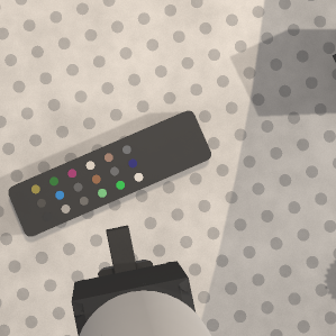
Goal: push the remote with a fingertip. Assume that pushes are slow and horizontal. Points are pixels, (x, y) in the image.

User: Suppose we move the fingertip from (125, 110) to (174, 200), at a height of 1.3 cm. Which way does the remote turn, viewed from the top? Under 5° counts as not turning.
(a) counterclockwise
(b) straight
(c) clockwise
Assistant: c
